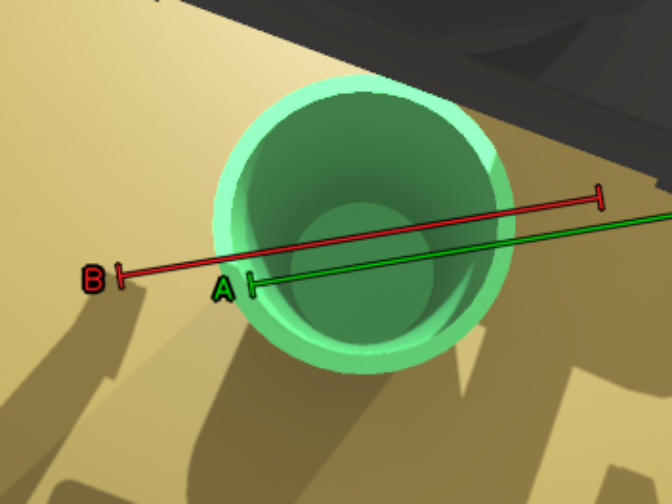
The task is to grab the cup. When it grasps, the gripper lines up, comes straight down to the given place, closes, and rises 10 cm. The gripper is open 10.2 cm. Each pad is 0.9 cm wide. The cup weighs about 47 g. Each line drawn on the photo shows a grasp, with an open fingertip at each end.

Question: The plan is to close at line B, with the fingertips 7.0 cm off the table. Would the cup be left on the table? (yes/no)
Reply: no
